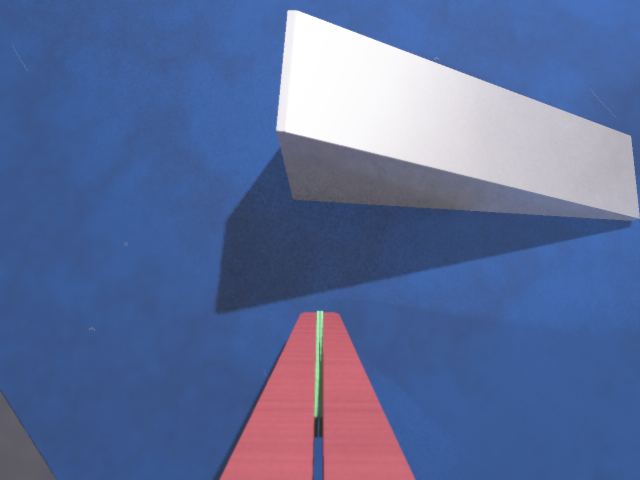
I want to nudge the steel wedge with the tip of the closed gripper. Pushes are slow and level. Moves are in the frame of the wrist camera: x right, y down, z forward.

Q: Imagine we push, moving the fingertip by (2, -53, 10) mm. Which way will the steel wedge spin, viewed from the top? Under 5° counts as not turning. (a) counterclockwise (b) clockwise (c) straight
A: b

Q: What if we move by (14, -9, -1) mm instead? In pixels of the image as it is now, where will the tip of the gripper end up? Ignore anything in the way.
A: (367, 289)

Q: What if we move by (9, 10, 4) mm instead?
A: (347, 350)
